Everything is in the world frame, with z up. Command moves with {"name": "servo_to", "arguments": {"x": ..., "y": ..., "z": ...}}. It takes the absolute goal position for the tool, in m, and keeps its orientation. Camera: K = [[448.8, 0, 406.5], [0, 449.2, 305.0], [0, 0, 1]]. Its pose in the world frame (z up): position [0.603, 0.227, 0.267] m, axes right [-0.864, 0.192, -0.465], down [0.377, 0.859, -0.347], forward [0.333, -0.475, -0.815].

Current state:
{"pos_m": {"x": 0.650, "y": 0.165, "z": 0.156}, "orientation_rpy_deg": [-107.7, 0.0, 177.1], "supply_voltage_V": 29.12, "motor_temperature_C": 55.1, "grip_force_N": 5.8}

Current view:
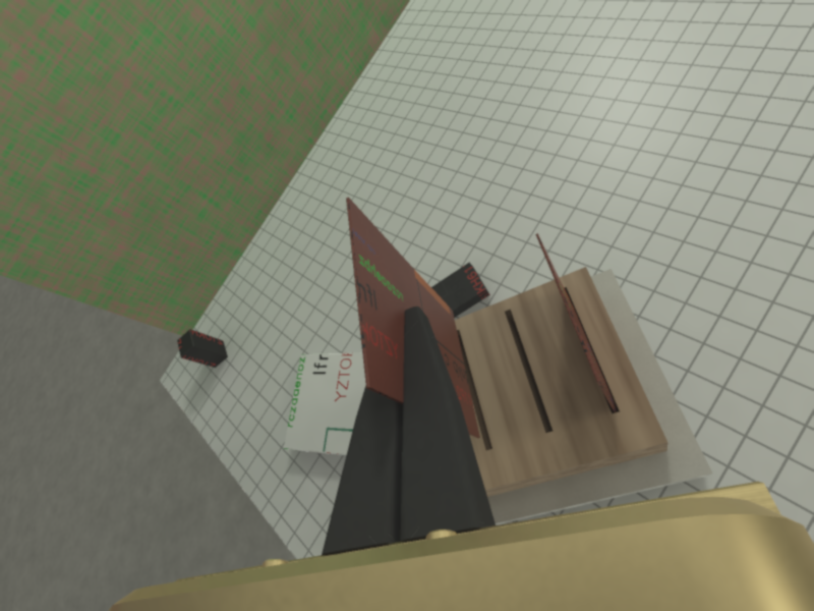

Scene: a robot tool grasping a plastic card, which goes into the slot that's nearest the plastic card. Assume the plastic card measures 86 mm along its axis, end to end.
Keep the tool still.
{"name": "servo_to", "arguments": {"x": 0.650, "y": 0.165, "z": 0.156}}

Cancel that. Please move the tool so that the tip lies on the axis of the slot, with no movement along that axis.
{"name": "servo_to", "arguments": {"x": 0.655, "y": 0.165, "z": 0.156}}
